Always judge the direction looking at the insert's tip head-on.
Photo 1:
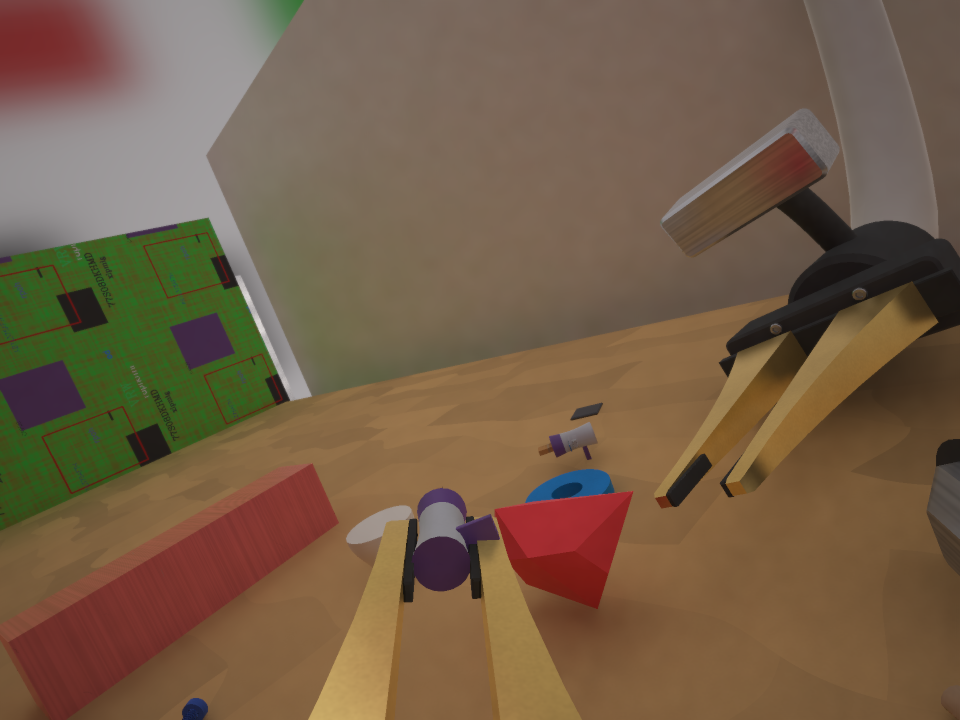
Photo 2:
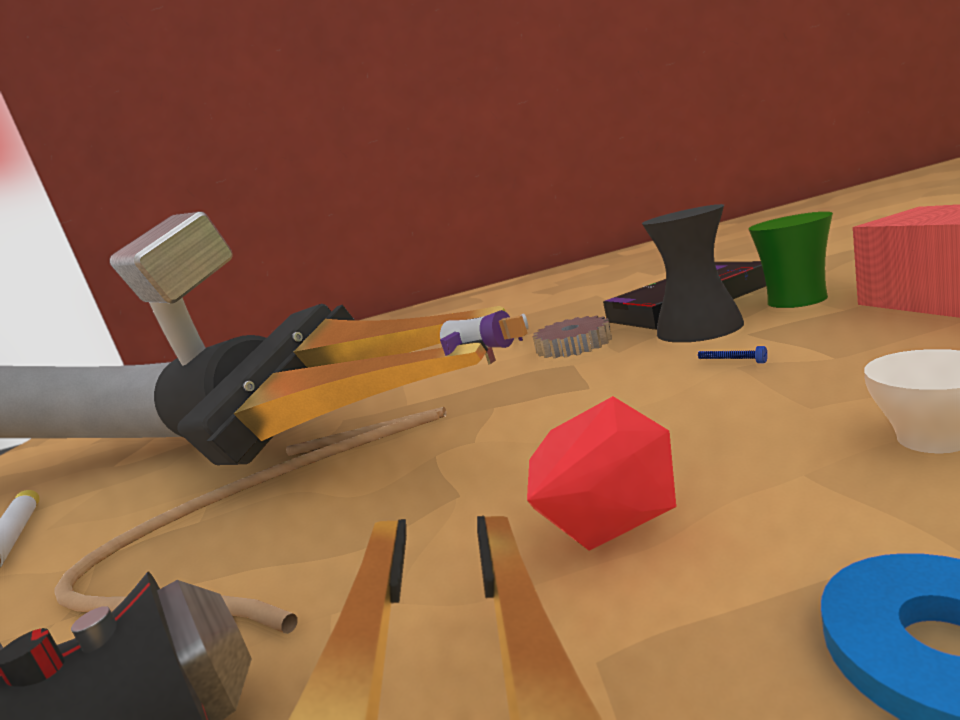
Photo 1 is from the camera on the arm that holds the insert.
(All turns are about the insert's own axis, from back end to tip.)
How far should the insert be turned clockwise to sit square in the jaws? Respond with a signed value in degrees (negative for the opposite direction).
-20
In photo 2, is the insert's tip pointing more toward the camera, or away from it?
Toward
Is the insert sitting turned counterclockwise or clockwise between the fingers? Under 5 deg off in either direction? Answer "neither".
Clockwise
